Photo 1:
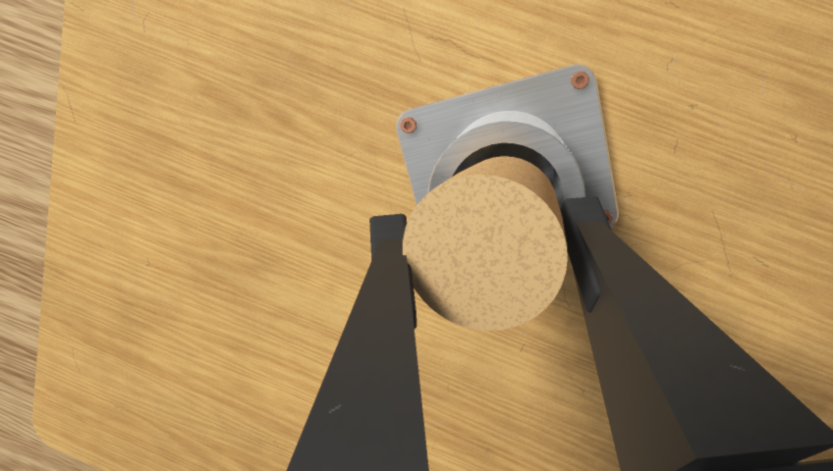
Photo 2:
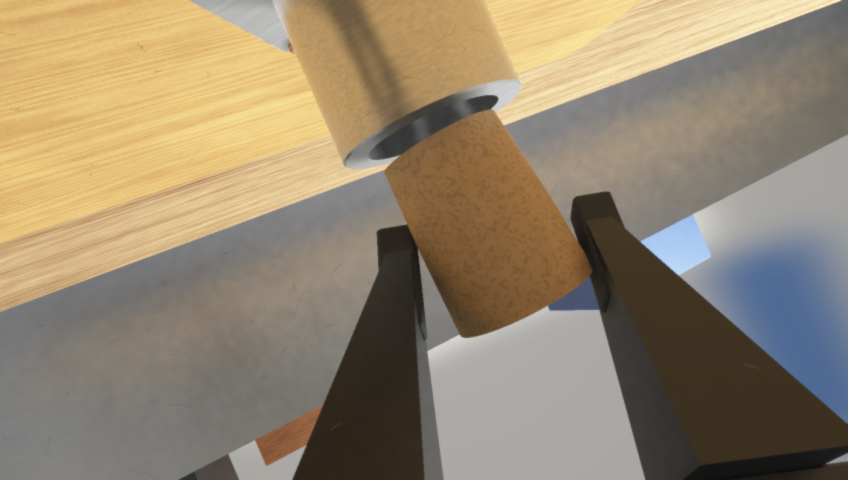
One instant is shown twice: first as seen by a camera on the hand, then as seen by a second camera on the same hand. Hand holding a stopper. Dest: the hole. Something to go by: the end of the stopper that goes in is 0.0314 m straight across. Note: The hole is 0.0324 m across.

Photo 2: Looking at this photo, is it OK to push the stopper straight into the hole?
Not yet. Tilt the stopper's back end 5.0° left, pivoting on its leading end. Shift the stopper 1.1 mm away from the camera. Then slide it straight in.

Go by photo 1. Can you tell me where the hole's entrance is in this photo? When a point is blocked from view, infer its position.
[504, 200]

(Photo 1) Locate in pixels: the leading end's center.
[504, 207]

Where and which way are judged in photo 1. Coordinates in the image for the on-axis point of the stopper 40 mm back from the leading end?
[481, 255]

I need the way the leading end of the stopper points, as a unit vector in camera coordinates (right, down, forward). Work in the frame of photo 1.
[0.27, -0.29, 0.92]

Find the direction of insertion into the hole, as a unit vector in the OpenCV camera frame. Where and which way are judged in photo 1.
[0.19, -0.29, 0.94]

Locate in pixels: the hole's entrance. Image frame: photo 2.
[433, 129]

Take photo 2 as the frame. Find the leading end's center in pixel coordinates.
[439, 143]

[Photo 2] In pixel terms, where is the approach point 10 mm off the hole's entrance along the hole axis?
[450, 169]

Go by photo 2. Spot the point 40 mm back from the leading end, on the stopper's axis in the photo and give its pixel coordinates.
[523, 298]

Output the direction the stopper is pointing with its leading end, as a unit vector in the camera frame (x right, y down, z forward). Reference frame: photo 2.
[-0.48, -0.88, 0.01]

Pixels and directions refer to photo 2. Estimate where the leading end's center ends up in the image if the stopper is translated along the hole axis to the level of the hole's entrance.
[432, 128]

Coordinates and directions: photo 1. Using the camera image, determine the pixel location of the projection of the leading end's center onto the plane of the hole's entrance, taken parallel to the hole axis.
[504, 204]

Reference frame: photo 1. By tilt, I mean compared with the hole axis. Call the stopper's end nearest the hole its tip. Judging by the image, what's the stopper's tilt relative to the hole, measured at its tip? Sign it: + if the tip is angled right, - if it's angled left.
5.0°

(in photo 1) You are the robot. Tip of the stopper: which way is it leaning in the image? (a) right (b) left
a
